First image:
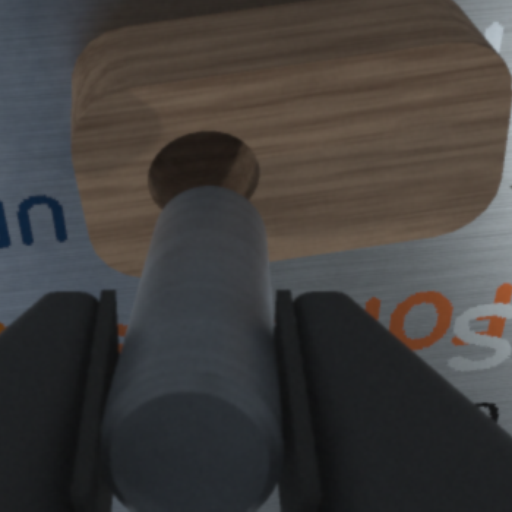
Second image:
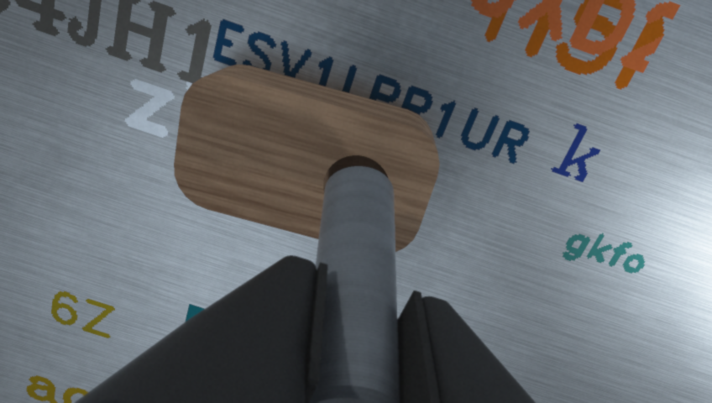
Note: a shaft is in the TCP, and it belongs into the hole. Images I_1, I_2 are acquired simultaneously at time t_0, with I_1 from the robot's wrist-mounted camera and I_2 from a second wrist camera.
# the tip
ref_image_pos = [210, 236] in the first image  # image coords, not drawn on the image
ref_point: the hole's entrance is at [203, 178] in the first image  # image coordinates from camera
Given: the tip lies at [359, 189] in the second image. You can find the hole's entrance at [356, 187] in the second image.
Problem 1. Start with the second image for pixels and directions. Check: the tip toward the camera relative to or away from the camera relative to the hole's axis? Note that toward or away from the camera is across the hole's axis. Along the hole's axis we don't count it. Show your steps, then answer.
The second image: tip at [359, 189], hole at [356, 187]
The first image: tip at [210, 236], hole at [203, 178]
Let g be the gap along the axis, d the offset away from the second image's camera, and s the offset to the right in the second image
s ≈ 0.8 mm
In the second image it looks 0.3 mm out along the axis: 0.36 g + 0.93 d - 0.01 s = 0.3
In the first image it looks 8.9 mm out along the axis: 0.6 g - 0.8 d + 0.02 s = 8.9
Solving: g = 10.1 mm, d = -3.6 mm
Final answer: toward
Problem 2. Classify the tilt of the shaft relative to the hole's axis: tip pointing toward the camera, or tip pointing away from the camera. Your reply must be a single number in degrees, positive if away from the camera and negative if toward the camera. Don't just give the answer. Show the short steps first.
Tip at [359, 189]
50 mm back along its center line: [350, 380]
If it were straight, that would be at [338, 303]
The difference has a component of 86.9 px away from the camera
At about 4.93 px/mm, that's 86.9 / 4.93 = 17.6 mm
Its rear end leans asin(17.6 / 50) = 21° that way, so its tip points toward the camera
Final answer: -21
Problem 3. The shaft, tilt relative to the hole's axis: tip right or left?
left
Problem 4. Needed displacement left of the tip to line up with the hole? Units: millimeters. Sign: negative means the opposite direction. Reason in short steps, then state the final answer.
Tip at [359, 189], hole at [356, 187]
Gap along the axis ≈ 10.1 mm
Pushed straight in, it lands at [361, 175]
Its miss has a component of 3.1 px right
Scale that way ≈ 3.74 px/mm
Offset = 3.1 / 3.74 = 0.8 mm
Final answer: +0.8
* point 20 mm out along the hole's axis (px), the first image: [220, 262]
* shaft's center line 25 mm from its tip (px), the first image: [203, 308]
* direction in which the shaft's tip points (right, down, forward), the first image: [0.05, -0.27, 0.96]
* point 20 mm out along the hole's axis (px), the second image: [350, 217]
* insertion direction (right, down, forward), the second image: [0.07, -0.38, 0.92]
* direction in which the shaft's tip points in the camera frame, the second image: [0.04, -0.69, 0.72]
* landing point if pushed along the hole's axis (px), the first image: [202, 196]
